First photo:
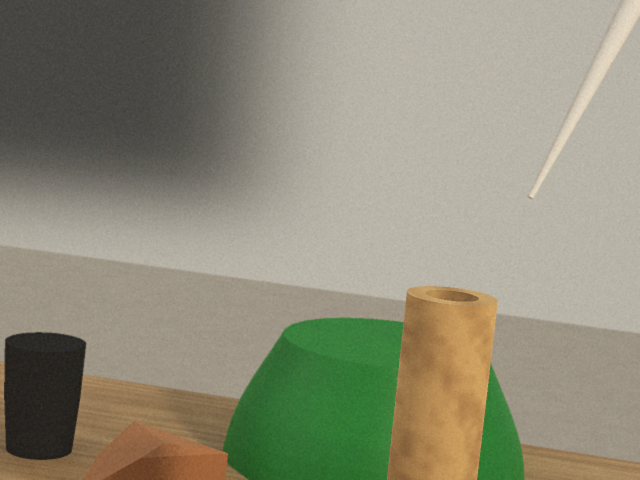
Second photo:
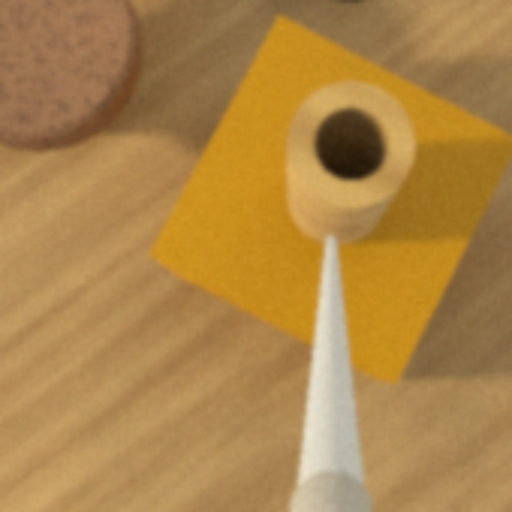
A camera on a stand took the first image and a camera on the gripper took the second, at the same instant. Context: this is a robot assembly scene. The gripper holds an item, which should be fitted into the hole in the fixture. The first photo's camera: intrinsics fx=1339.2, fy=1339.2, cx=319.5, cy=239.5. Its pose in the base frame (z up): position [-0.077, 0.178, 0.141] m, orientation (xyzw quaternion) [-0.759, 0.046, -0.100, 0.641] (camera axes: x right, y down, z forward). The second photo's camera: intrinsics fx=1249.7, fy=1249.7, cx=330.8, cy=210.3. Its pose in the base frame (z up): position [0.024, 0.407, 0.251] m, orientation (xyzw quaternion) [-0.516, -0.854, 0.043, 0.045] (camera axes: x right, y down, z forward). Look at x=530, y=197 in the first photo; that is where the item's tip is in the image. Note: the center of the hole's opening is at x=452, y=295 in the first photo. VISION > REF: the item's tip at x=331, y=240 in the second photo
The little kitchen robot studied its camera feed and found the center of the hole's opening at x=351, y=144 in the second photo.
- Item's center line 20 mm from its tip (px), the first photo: x=580, y=103
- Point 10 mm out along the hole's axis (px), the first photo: x=458, y=240
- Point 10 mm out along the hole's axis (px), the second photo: x=355, y=129
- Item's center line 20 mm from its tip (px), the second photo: x=331, y=325
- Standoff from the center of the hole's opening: 18 mm
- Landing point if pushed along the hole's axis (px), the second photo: x=326, y=254
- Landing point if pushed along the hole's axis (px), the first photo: x=518, y=295

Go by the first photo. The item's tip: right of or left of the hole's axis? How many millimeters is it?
12 mm right

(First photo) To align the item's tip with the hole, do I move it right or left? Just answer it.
Left

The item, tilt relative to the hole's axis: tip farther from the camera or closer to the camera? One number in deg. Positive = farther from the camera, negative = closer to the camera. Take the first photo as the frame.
-21

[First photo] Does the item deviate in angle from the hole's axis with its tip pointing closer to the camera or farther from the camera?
Closer

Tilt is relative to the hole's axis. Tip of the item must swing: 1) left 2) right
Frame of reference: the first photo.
2

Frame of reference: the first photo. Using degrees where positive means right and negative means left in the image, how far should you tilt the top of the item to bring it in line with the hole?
-21°

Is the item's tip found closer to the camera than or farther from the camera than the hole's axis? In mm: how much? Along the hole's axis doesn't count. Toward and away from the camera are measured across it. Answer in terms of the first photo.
8 mm farther

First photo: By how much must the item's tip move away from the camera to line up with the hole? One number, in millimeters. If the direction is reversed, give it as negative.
-8
